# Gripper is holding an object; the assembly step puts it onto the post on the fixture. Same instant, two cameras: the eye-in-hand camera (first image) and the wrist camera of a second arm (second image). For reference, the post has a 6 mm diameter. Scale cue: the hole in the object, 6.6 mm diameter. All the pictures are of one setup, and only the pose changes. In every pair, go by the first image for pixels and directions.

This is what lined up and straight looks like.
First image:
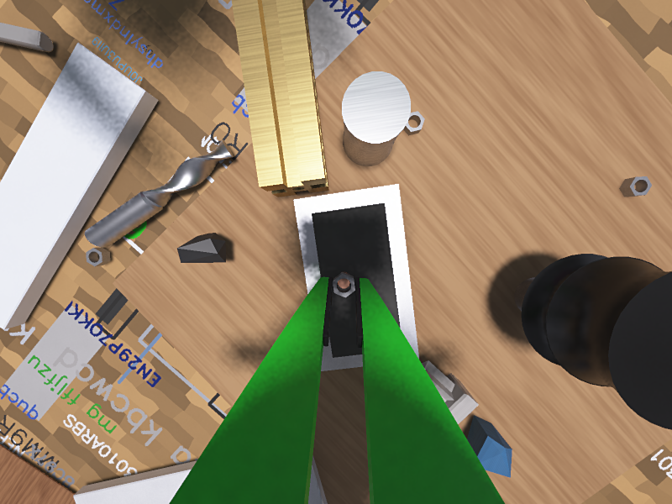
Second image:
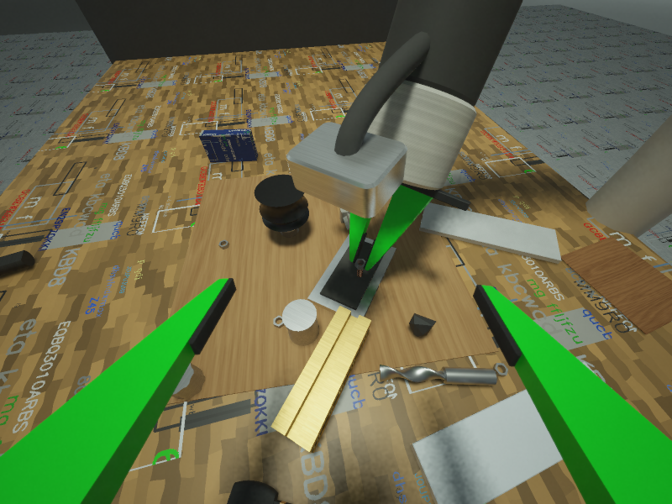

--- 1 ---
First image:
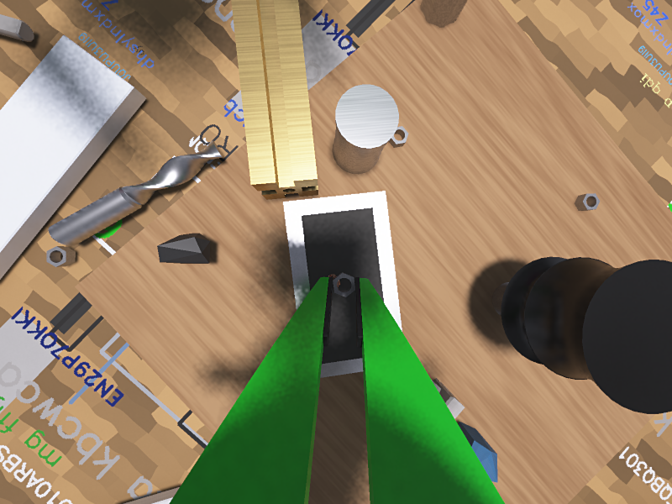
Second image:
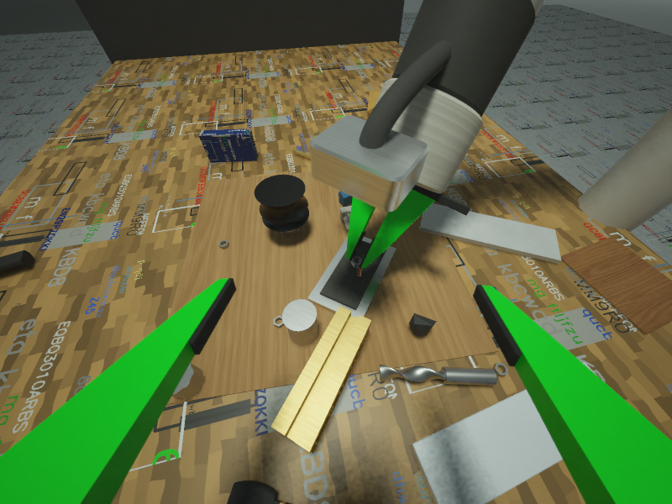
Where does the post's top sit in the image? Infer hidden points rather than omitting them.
[333, 283]
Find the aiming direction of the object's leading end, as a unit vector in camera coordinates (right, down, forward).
[-0.01, 0.02, 1.00]
